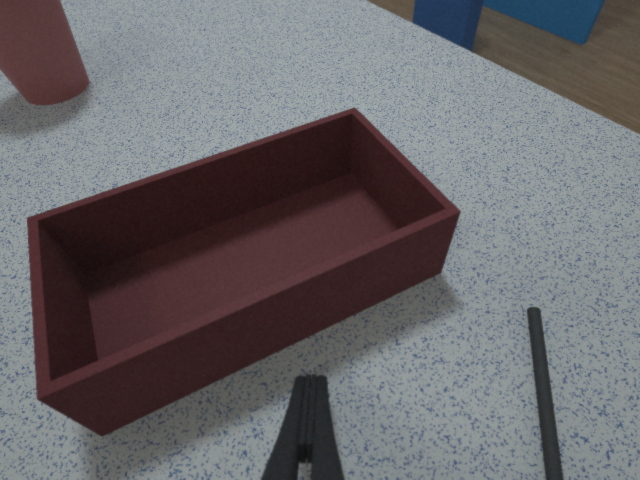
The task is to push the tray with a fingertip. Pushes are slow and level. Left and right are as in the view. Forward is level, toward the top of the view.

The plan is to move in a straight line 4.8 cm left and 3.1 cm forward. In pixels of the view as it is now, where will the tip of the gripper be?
[200, 312]

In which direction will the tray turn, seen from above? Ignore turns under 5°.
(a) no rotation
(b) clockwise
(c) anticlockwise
b

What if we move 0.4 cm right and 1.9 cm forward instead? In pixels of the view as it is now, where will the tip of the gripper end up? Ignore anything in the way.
[322, 335]
